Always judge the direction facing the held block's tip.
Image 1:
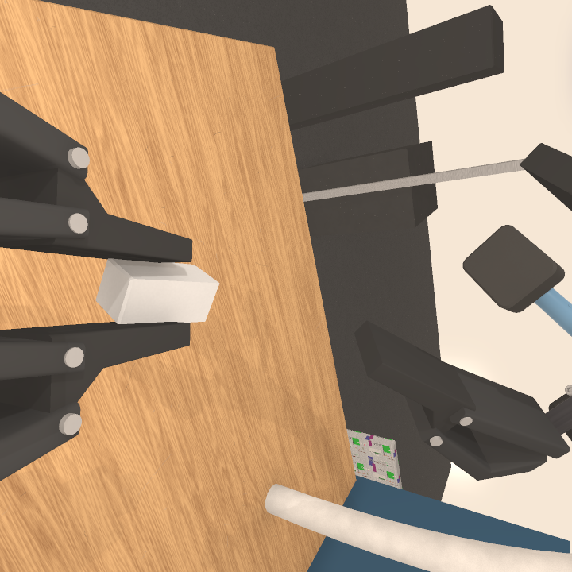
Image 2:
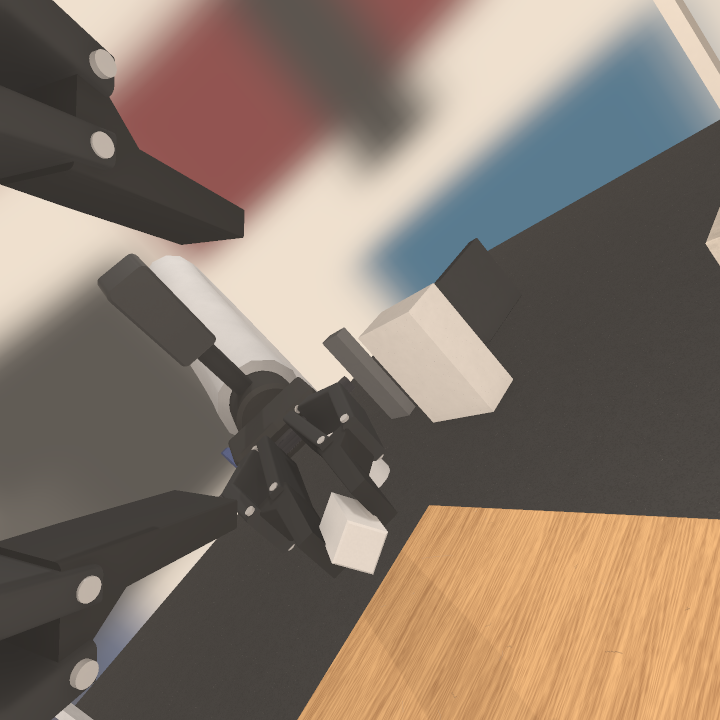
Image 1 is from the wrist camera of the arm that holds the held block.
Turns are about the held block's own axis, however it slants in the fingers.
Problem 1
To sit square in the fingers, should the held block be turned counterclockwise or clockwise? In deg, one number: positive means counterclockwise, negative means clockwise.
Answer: -27
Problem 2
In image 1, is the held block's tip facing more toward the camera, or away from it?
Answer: away
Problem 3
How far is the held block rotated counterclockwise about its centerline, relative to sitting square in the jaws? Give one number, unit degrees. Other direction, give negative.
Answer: 27
